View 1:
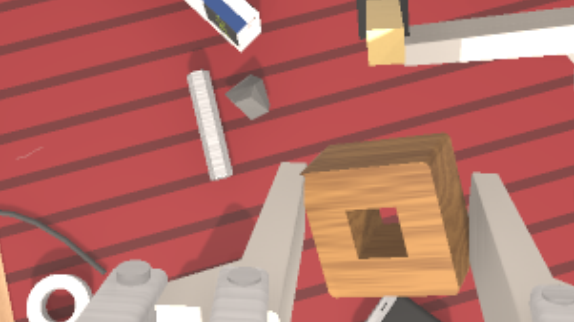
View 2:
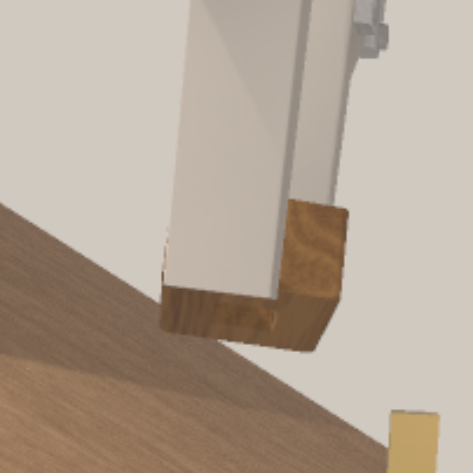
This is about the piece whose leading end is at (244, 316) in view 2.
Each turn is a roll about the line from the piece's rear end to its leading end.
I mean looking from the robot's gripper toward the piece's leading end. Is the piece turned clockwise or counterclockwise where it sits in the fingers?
Counterclockwise
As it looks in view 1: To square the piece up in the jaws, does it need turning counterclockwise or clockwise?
Clockwise
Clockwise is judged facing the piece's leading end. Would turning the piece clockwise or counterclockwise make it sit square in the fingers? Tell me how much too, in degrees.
Counterclockwise, 18°
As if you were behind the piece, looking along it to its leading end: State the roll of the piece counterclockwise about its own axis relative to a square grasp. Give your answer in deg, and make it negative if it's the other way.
18
